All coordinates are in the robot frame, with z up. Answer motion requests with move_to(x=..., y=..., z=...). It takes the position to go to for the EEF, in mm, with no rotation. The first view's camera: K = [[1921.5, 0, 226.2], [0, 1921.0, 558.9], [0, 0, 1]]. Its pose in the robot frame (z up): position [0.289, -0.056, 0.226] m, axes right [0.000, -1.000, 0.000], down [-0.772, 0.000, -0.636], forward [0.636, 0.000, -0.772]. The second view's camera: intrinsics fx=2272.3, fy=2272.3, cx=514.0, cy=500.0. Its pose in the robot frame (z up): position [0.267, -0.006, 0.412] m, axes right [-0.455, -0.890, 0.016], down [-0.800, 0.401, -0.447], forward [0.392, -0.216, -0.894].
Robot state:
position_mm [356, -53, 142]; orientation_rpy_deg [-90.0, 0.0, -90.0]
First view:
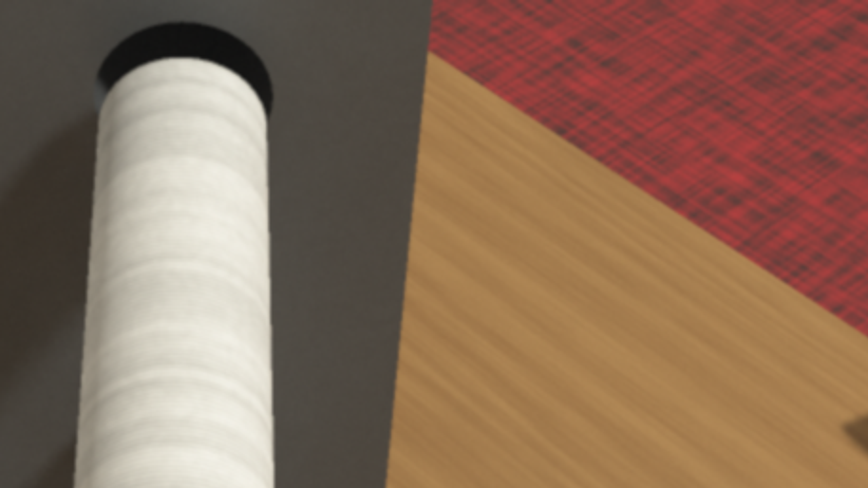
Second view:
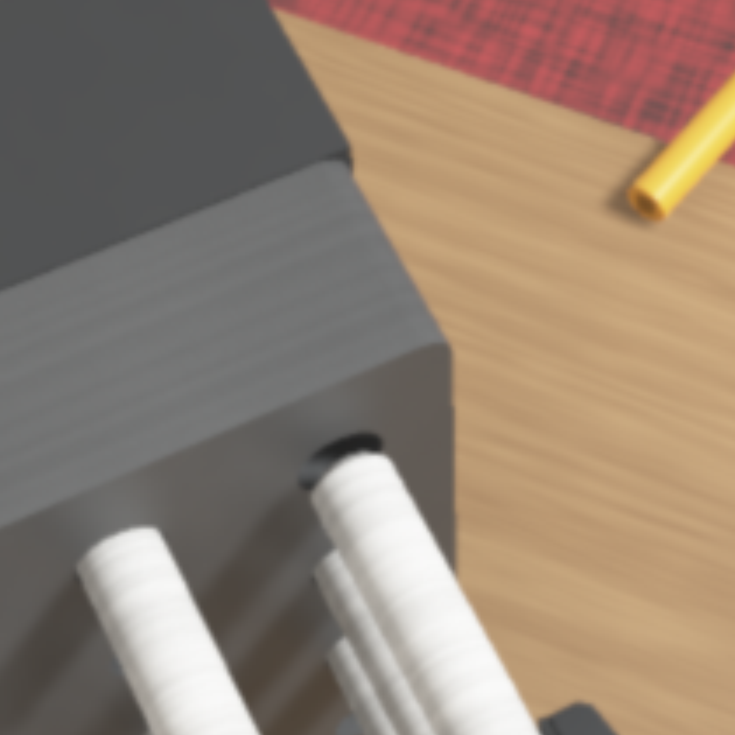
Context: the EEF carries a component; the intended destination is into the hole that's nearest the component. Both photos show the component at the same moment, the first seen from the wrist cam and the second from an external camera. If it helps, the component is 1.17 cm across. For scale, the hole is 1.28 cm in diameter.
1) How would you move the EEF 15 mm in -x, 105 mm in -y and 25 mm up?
move_to(x=341, y=-158, z=167)
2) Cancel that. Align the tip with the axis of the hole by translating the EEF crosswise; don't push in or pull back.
move_to(x=356, y=-53, z=142)
